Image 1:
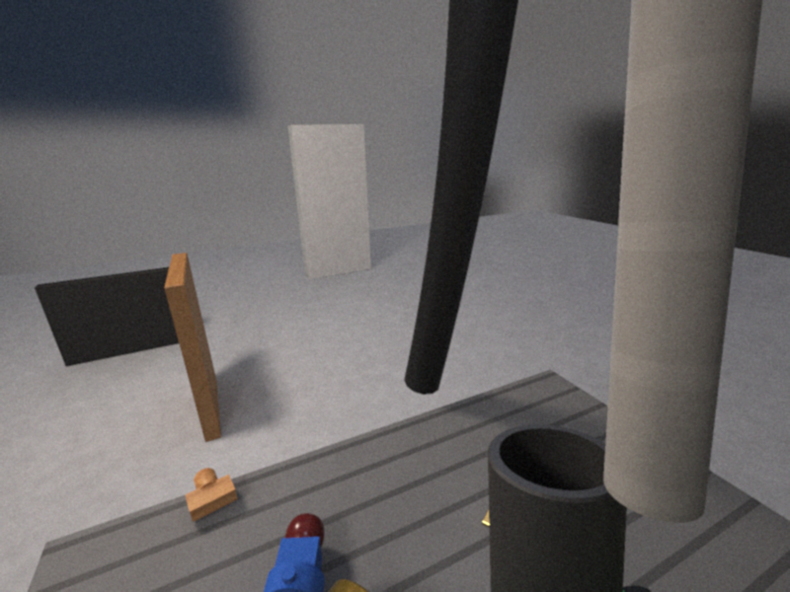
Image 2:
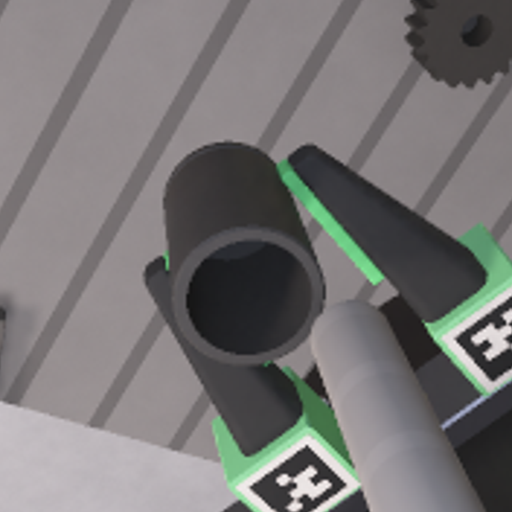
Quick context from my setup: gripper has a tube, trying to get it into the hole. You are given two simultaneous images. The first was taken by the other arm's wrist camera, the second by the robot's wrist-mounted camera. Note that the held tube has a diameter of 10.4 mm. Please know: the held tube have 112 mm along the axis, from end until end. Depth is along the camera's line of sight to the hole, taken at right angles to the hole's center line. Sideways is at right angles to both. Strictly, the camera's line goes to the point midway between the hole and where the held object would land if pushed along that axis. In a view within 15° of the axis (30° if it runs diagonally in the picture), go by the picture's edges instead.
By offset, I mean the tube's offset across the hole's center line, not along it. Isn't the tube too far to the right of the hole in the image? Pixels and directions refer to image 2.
Yes

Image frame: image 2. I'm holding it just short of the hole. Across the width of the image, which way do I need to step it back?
To the left.

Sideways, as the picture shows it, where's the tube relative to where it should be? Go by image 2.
Too far right

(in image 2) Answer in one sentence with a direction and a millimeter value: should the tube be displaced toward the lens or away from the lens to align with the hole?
It should be displaced 8 mm toward the lens.

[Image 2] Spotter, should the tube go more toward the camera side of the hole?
Yes

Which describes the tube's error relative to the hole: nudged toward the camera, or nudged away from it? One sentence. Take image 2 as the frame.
It's nudged away from the camera.
